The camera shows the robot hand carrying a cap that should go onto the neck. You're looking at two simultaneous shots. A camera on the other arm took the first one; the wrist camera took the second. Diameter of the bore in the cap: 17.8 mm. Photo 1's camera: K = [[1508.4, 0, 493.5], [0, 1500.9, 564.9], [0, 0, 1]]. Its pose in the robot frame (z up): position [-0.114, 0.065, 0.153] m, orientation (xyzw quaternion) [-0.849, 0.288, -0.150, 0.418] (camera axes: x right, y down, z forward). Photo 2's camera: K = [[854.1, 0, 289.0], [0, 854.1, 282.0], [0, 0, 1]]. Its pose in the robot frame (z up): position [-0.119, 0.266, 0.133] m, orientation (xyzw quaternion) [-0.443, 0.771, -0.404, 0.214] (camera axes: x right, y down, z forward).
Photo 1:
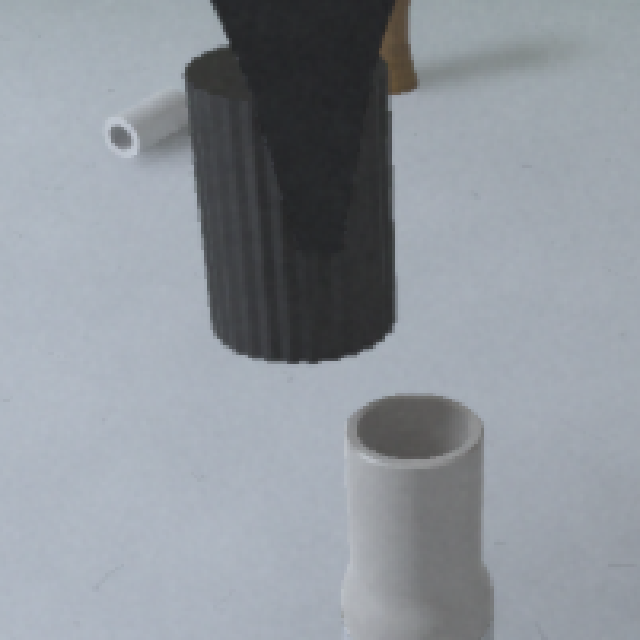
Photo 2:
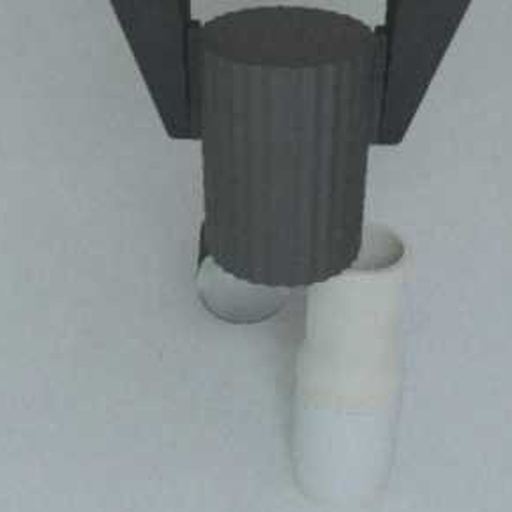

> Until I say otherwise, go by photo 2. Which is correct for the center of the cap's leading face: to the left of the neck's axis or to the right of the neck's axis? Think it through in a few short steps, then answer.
Leading end at [283, 242], neck at [361, 246]
Gap along the axis ≈ 8.5 mm
Pushed straight on, it lands at [282, 288]
Its miss has a component of 76.4 px left
Scale that way ≈ 6.26 px/mm
Offset = 76.4 / 6.26 = 12.2 mm
Answer: left
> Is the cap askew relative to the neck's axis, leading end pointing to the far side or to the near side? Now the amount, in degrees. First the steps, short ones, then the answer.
Leading end at [283, 242]
30 mm back along its center line: [286, 44]
If it were straight, that would be at [289, 44]
The difference has a component of 0.1 px to the near side
At about 2.83 px/mm, that's 0.1 / 2.83 = 0.0 mm
Its top leans asin(0.0 / 30) = 0° that way
Answer: 0°
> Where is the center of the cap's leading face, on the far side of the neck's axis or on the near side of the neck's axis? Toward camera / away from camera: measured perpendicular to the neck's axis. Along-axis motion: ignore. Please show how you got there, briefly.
Photo 2: leading end at [283, 242], neck at [361, 246]
Photo 1: leading end at [304, 320], neck at [413, 428]
Let g be the gap along the axis, d the offset away from photo 2's camera, and s the offset to the right in photo 2
s ≈ -12.2 mm
In photo 2 it looks -0.4 mm out along the axis: 0.84 g + 0.54 d + 0.03 s = -0.4
In photo 1 it looks -13.2 mm across the axis (right is positive): 1.0 d = -13.2
Solving: g = 8.4 mm, d = -13.2 mm
Answer: near side
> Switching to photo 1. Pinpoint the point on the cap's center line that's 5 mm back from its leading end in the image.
[302, 283]
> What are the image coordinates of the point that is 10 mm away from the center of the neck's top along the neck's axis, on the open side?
[412, 356]
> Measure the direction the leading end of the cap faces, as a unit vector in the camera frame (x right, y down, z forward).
[-0.01, 0.80, 0.60]
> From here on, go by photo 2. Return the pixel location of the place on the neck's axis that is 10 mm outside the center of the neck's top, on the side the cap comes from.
[366, 193]
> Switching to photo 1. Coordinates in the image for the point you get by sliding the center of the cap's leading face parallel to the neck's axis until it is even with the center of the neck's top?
[308, 379]
